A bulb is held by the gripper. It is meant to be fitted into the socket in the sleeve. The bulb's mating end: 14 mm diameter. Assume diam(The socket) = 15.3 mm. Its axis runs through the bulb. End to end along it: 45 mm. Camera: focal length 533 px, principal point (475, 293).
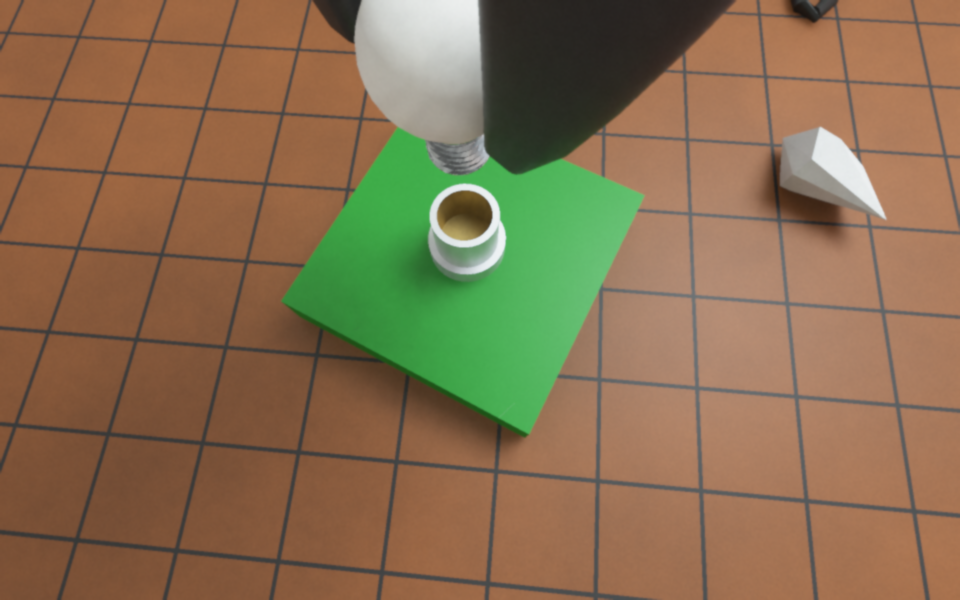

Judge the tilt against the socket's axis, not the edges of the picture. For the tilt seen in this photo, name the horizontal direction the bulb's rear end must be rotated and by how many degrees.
Right, 2°
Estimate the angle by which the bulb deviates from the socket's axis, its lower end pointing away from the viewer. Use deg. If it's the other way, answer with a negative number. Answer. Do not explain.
5
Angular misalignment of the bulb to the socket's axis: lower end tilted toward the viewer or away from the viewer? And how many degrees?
5 degrees away
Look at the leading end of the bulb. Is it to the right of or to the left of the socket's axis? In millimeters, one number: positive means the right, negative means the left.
0.3
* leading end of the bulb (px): (460, 147)
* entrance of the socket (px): (464, 215)
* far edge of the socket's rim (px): (462, 189)
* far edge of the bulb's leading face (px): (457, 119)
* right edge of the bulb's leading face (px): (491, 144)
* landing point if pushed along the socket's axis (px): (465, 215)
